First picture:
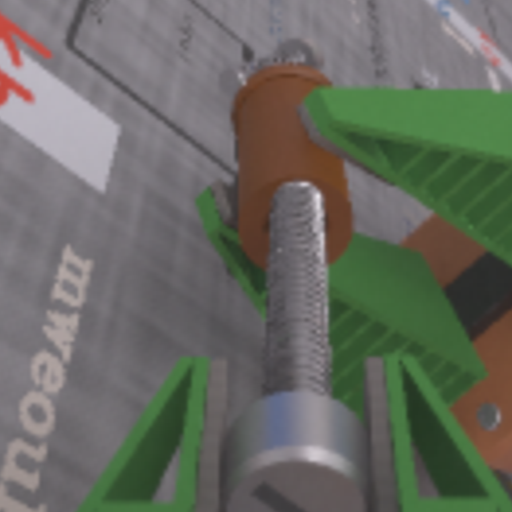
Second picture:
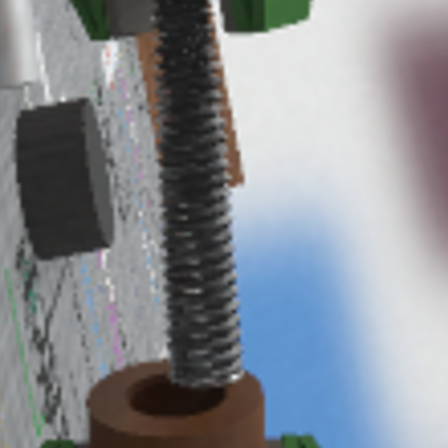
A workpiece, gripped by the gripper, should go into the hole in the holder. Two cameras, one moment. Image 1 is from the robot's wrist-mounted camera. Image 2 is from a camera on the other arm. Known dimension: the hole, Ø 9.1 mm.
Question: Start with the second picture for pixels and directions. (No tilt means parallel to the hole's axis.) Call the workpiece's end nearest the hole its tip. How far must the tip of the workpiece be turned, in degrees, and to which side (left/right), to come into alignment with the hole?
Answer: 2 degrees, left

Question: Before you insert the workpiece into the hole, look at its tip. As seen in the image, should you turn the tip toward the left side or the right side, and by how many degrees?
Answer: The left side, 2 degrees

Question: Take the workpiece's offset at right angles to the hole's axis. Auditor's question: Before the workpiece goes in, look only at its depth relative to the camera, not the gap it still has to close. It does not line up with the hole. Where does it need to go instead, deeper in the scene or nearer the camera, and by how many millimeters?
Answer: Nearer the camera, 3.1 mm

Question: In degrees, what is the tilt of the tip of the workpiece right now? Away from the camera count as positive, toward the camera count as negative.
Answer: -2°

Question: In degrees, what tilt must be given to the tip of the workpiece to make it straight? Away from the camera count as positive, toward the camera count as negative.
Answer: +2°
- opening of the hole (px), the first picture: [296, 227]
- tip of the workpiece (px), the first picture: [297, 202]
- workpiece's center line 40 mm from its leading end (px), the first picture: [296, 427]
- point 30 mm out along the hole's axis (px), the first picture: [309, 386]
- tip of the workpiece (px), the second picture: [206, 376]
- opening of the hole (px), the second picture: [175, 393]
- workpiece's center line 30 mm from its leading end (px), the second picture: [187, 79]
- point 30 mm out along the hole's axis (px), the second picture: [167, 87]
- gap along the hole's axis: 0.3 mm
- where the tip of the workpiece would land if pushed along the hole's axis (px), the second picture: [206, 379]
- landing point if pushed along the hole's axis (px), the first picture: [297, 201]
